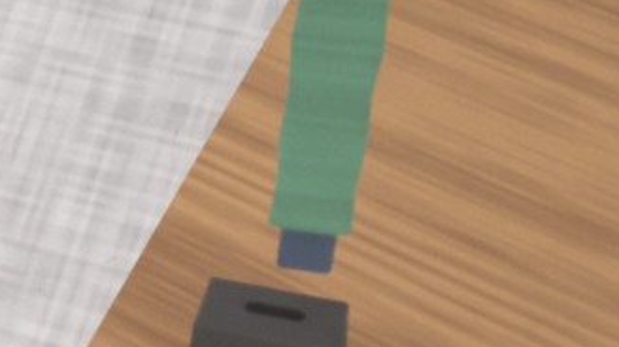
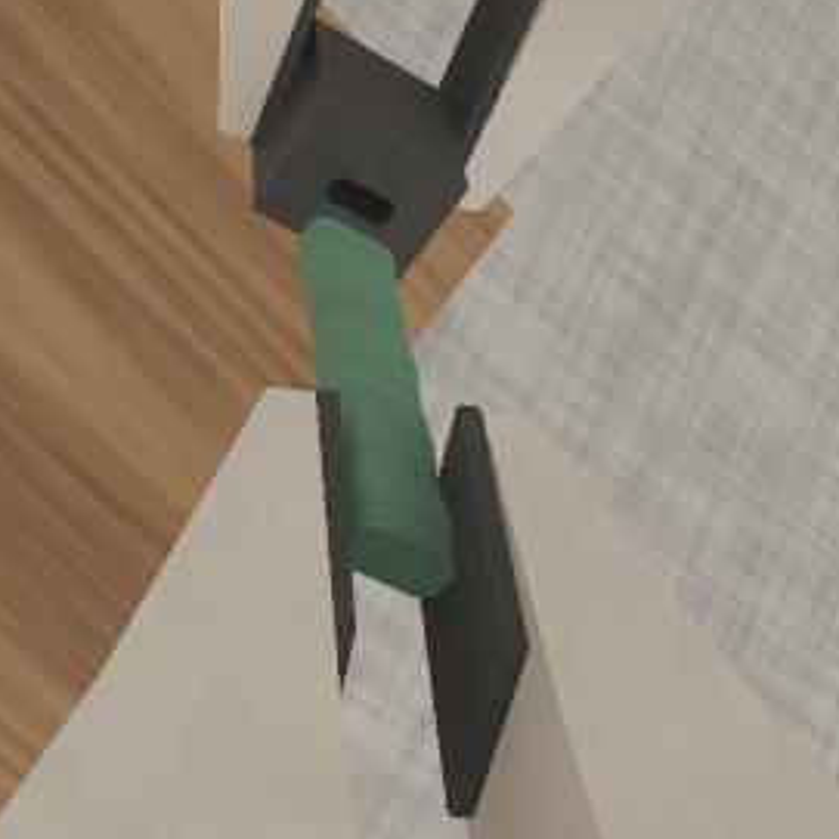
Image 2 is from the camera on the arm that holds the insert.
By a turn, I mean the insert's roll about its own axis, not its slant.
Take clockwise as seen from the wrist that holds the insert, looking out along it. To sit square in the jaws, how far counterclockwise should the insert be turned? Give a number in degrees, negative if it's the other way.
25
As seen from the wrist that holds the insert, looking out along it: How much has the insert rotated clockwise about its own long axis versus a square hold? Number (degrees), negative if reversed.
25
